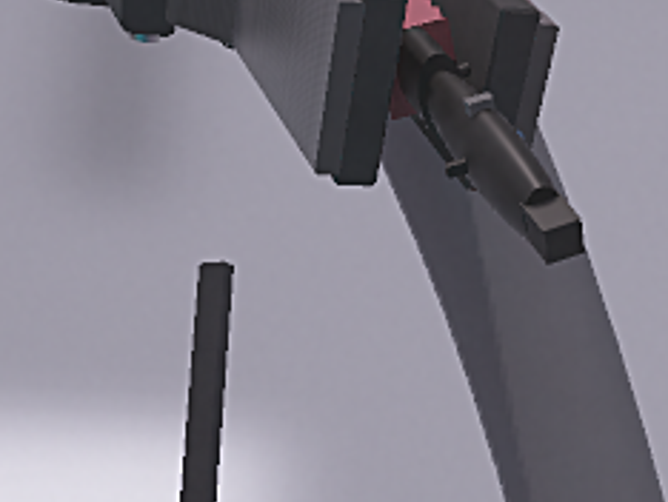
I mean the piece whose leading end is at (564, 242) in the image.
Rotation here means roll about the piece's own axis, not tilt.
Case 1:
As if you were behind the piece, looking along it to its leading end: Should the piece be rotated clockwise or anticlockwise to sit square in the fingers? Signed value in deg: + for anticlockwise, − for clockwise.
+21
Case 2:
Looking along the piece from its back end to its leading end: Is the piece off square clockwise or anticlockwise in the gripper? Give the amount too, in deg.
21° clockwise
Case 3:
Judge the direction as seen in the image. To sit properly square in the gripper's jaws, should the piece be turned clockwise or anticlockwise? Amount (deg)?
21° clockwise
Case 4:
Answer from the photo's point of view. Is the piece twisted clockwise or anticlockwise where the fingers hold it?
Anticlockwise
